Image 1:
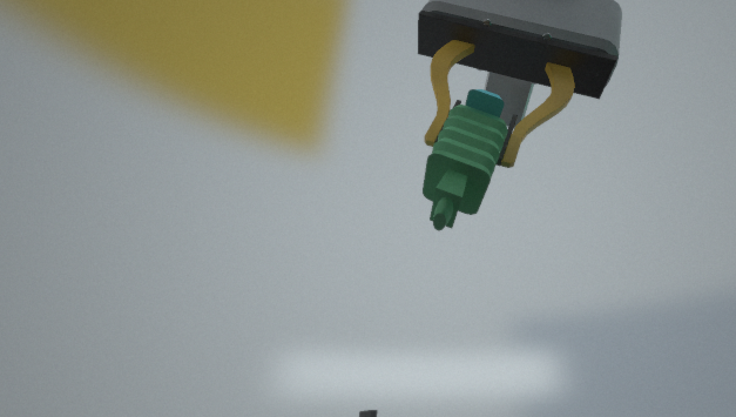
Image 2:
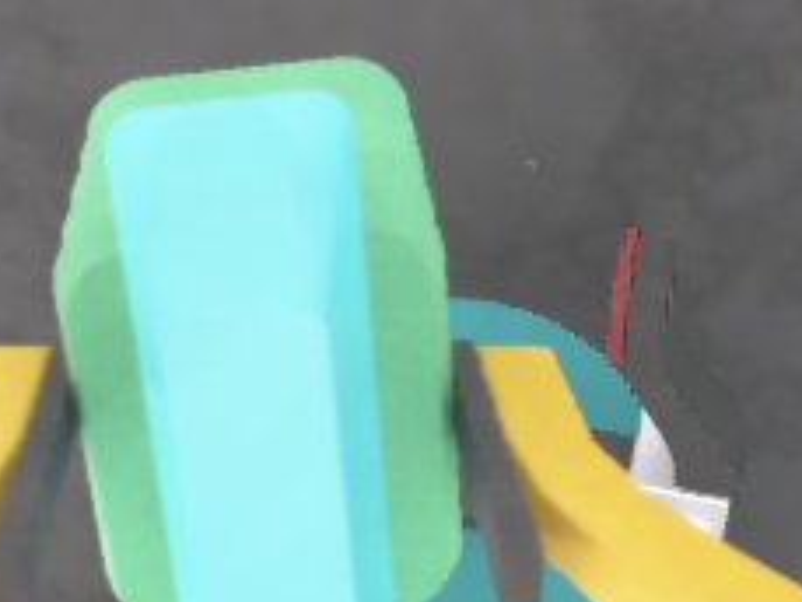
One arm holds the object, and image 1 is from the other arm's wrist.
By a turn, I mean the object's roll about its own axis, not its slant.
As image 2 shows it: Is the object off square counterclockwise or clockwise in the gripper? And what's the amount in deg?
Counterclockwise, 6.2 deg
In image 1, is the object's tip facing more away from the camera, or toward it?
Toward
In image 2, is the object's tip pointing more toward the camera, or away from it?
Away
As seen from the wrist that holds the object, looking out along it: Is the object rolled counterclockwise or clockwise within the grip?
Counterclockwise
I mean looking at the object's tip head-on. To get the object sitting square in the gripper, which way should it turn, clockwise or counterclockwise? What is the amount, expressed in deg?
Counterclockwise, 6.2 deg
